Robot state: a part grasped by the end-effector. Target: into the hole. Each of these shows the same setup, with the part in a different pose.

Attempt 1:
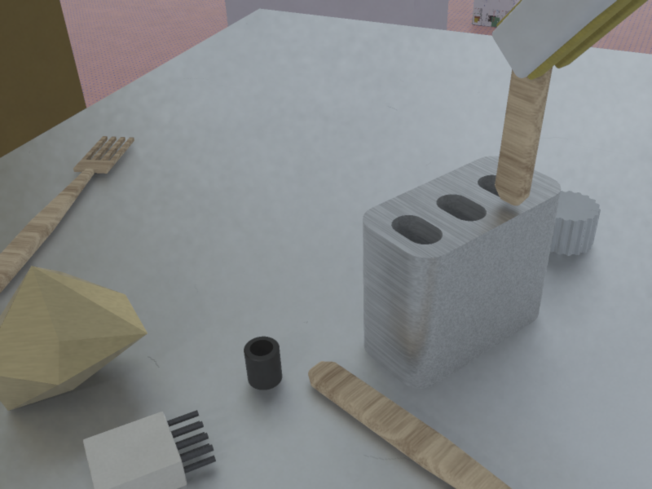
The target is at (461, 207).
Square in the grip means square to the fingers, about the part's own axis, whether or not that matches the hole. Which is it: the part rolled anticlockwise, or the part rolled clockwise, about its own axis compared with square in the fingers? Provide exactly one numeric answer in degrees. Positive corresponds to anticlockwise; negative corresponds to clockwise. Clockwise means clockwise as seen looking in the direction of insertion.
0.0

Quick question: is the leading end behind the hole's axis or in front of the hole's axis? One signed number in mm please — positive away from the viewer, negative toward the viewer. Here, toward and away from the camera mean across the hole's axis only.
4
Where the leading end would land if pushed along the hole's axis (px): (509, 204)
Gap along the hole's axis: 2 mm

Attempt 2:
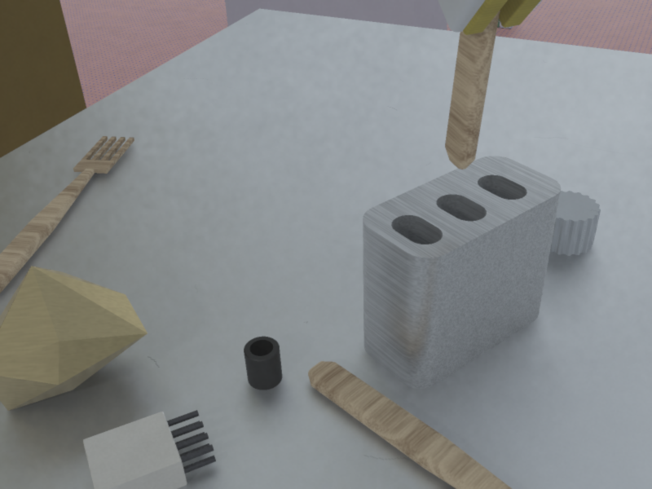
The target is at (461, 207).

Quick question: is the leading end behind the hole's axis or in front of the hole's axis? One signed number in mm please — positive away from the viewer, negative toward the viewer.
-1
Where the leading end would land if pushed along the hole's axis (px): (454, 208)
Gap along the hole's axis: 17 mm
